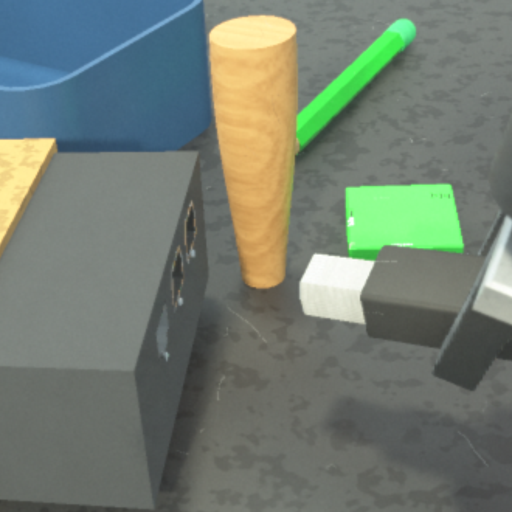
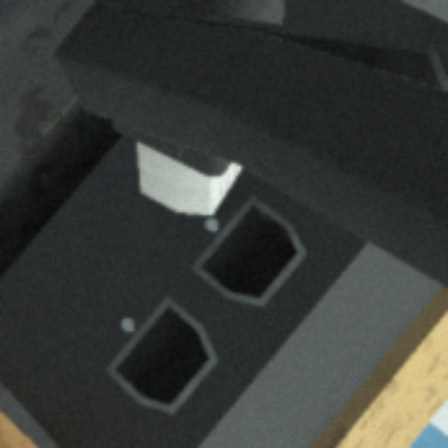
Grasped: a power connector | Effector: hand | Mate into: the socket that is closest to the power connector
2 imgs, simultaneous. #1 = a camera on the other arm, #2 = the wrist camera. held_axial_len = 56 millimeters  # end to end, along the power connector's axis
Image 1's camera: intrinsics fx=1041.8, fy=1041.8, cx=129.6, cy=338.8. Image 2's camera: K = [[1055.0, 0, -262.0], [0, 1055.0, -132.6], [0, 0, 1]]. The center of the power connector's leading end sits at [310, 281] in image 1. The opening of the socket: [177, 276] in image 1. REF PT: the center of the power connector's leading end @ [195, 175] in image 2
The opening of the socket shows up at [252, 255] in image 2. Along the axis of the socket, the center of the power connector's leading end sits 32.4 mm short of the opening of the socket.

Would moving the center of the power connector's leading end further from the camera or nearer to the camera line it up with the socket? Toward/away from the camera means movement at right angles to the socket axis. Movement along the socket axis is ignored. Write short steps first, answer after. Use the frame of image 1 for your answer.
Image 1: tip at [310, 281], socket at [177, 276]
Image 2: tip at [195, 175], socket at [252, 255]
Let g be the gap along the axis, d the offset away from image 1's camera, and s the offset downward in image 1
s ≈ 0.5 mm
In image 1 it looks 31.7 mm out along the axis: 0.98 g + 0.18 d = 31.7
In image 2 it looks 0.8 mm across the axis (right is positive): -0.94 d + 0.33 s = 0.8
Solving: g = 32.5 mm, d = -0.7 mm
=> Further
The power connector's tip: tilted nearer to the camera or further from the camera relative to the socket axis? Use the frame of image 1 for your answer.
Further
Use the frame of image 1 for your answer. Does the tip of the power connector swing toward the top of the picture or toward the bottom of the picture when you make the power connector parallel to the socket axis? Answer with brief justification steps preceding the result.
Tip at [310, 281]
30 mm back along its center line: [435, 299]
If it were straight, that would be at [441, 283]
The difference has a component of 15.8 px toward the bottom of the picture
At about 4.39 px/mm, that's 15.8 / 4.39 = 3.6 mm
Its tail end leans asin(3.6 / 30) = 7° that way, so its tip points toward the top of the picture
=> Down
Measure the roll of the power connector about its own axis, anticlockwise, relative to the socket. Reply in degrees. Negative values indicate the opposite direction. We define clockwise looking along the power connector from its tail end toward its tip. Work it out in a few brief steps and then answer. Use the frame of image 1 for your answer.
Across its tip, its midline runs from [300, 301] to [320, 261]
Matched to the socket, that would run from [299, 296] to [320, 266]
So it's rolled about 13° anticlockwise
=> 13
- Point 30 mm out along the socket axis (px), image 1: [300, 278]
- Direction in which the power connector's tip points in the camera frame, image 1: [-0.85, -0.16, 0.50]
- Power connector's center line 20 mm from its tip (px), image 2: [193, 89]
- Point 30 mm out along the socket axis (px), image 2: [196, 186]
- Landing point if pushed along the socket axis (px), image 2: [255, 251]
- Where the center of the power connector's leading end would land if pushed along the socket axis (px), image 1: [176, 278]
